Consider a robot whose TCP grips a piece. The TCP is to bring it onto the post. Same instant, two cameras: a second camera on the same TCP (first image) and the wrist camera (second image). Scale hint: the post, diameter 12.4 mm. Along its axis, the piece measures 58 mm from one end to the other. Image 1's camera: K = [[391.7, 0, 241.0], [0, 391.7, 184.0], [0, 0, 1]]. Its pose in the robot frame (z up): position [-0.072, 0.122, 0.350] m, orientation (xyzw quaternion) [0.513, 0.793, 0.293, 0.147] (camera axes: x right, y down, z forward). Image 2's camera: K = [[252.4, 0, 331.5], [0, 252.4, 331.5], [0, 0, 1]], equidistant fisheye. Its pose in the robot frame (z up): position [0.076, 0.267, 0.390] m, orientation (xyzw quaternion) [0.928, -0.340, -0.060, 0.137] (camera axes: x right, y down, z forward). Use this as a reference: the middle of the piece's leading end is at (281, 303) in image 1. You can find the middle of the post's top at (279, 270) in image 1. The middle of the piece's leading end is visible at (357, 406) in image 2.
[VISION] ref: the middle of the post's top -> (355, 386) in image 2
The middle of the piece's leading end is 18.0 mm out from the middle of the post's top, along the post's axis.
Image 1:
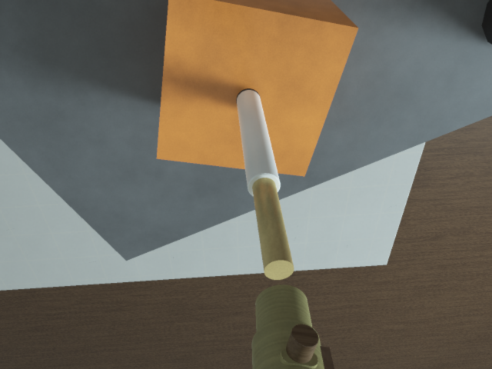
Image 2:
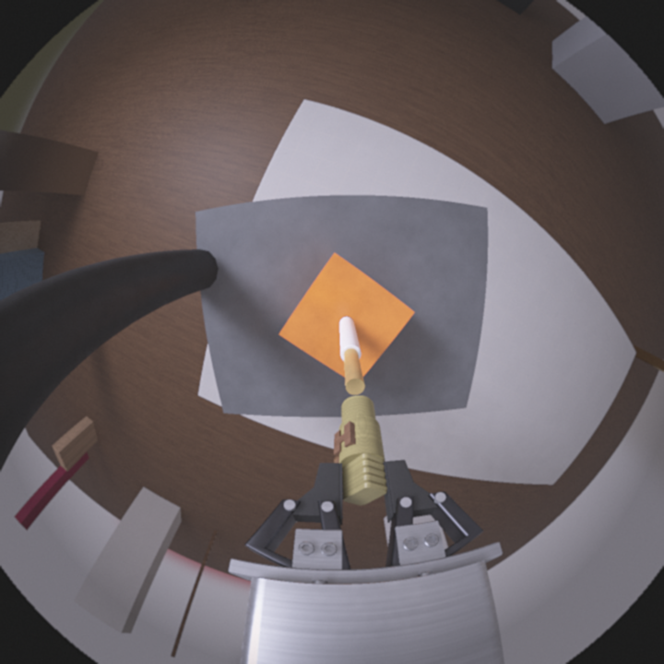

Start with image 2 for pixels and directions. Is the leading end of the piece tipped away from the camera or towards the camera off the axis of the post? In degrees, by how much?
10.4° towards

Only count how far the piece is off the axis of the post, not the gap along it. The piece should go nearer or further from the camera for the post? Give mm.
Nearer, 3.6 mm.

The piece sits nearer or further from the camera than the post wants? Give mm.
Further, 3.6 mm.

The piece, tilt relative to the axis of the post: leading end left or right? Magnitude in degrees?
1.6° right

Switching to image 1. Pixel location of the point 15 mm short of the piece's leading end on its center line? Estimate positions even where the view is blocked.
(285, 337)

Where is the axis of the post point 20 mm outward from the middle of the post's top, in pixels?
(286, 312)

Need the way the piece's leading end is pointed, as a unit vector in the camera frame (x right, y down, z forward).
[0.01, -0.48, 0.88]

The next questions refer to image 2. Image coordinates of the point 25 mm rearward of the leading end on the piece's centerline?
(360, 439)

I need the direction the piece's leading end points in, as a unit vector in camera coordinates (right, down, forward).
[0.02, -0.47, 0.88]

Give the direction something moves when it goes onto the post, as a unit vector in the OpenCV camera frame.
[0.02, -0.30, 0.96]

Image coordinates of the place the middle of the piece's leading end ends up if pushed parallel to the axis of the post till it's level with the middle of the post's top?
(355, 391)

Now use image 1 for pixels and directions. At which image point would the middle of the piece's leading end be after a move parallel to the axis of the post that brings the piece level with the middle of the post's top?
(274, 265)
